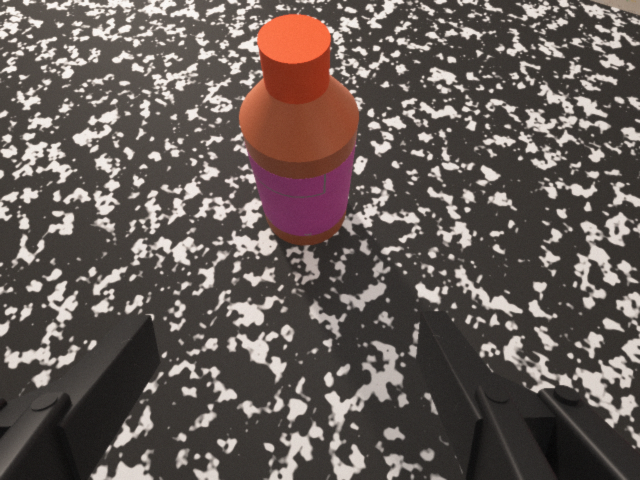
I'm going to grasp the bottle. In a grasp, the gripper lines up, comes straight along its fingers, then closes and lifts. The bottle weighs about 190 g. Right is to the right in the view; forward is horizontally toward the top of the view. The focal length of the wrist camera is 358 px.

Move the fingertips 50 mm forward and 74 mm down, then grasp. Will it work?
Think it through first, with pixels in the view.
Open fingertips: (227, 272) and (376, 270)
Their height above the table: 28 mm
Way in: clear.
Between the pads: nothing. They close 31 mm to the side of it.
Answer: No

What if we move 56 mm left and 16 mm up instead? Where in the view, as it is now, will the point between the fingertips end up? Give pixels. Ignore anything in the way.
(85, 328)

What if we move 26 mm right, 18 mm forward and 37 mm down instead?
(354, 312)

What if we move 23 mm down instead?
(292, 348)

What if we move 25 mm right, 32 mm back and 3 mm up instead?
(372, 454)

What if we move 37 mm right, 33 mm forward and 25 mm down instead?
(381, 269)

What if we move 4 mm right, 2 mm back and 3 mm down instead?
(301, 346)

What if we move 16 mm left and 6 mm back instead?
(234, 359)

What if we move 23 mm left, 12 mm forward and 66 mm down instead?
(252, 336)
